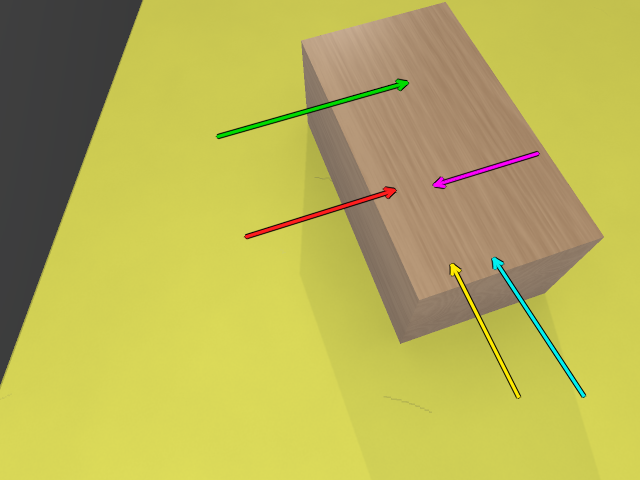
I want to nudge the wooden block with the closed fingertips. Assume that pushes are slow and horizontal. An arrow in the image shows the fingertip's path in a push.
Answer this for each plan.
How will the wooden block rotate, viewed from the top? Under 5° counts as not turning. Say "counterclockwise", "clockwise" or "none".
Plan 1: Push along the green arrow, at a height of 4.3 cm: clockwise
